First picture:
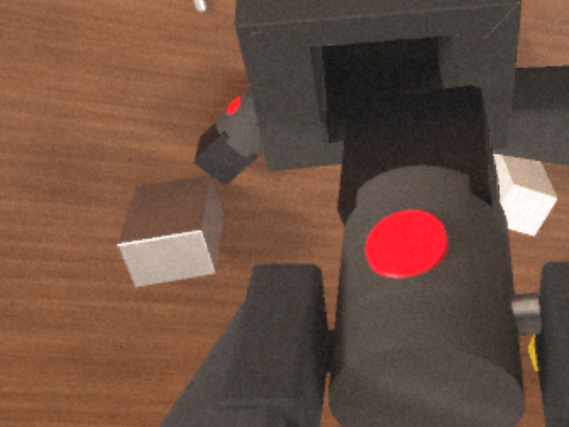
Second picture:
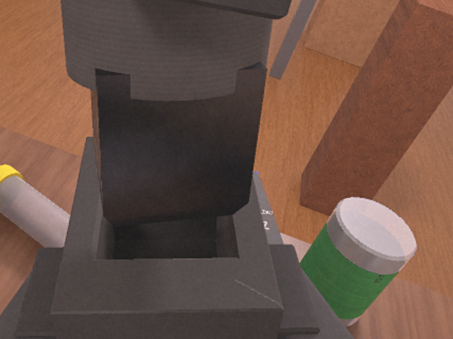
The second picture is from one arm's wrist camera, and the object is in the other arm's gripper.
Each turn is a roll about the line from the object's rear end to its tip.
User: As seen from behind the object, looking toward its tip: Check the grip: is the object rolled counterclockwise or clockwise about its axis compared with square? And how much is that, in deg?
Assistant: Counterclockwise, 10.3°

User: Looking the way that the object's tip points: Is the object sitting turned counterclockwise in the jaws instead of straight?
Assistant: Yes

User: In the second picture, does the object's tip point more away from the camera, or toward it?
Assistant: Away
